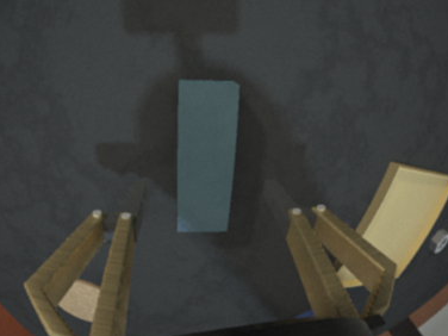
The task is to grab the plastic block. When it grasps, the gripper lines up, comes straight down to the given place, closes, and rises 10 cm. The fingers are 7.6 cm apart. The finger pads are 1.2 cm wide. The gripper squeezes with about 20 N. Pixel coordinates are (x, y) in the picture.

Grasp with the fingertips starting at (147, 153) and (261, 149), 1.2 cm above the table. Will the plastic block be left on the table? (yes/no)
no
